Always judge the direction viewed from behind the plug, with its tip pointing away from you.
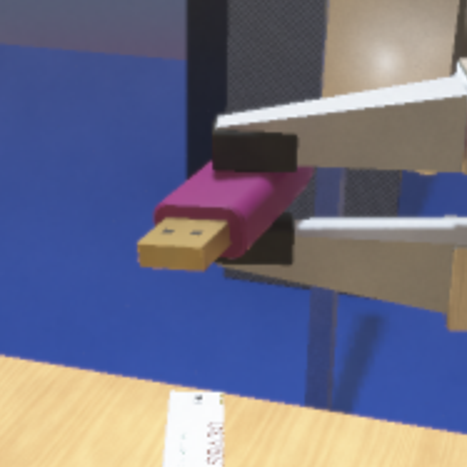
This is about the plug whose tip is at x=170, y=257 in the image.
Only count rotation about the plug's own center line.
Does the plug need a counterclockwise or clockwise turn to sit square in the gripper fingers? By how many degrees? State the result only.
counterclockwise, 6 degrees
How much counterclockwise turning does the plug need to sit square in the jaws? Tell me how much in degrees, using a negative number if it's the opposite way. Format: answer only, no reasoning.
+6
